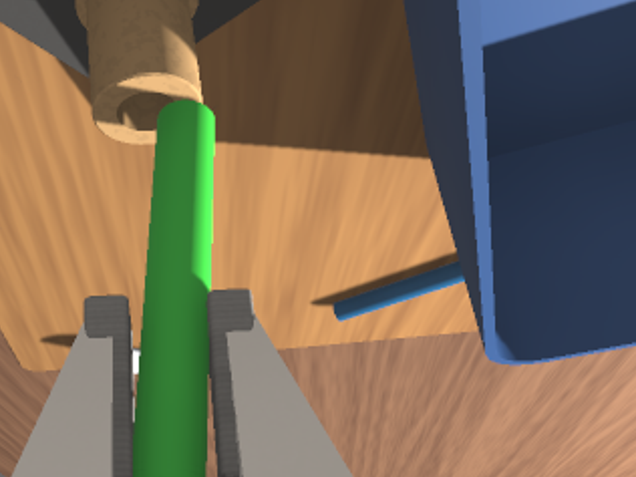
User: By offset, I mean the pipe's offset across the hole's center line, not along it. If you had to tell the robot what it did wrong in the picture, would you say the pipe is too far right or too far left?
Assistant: I'd say it's too far right.
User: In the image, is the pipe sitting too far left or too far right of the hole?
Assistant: Right
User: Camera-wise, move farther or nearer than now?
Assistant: Nearer
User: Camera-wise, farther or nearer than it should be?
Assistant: Farther
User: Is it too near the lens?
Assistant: No
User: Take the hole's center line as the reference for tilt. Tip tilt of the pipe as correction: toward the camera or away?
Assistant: As correction, the tip should be tilted 7.3° toward the camera.
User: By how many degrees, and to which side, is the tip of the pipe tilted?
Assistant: 7.2° to the right
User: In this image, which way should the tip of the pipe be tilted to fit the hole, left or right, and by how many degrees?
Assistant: Left, 7.2 degrees
